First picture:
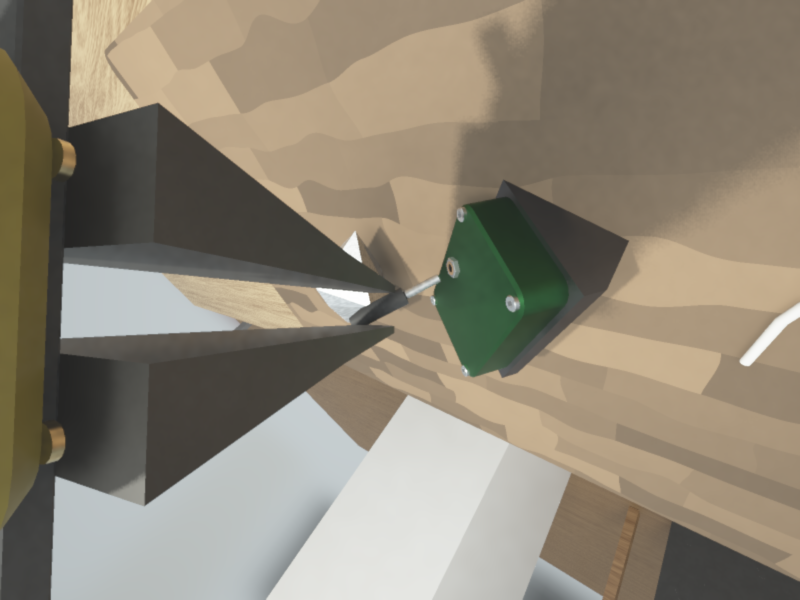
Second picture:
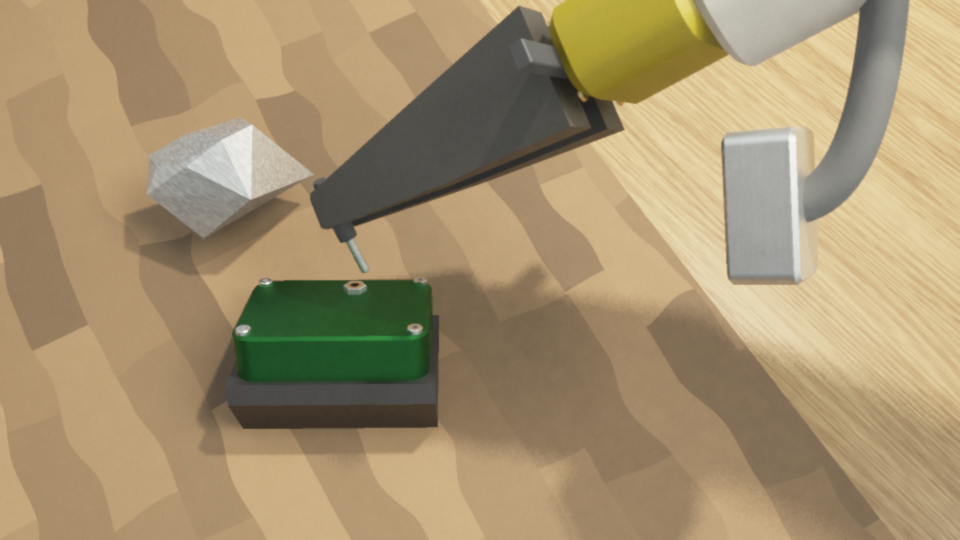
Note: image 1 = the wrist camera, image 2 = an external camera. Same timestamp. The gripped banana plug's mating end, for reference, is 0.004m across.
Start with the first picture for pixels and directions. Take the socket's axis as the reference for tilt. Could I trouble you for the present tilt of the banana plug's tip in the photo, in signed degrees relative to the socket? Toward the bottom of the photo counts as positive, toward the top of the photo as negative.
-14°

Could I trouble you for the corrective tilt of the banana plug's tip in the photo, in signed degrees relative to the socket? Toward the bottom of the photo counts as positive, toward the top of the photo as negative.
+14°

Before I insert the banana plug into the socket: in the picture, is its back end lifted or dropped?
Dropped

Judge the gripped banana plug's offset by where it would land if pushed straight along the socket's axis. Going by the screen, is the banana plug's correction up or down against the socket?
The correction is up on the screen.

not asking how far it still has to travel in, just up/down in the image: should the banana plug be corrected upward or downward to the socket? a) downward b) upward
b

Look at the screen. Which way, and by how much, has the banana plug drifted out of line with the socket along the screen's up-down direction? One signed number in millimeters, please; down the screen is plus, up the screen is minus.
+3.1 mm

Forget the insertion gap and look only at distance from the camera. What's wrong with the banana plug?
Too close to the camera.

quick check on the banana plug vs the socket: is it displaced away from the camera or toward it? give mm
toward the camera, 9.4 mm

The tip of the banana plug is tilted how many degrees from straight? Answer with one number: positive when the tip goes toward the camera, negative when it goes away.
+17°
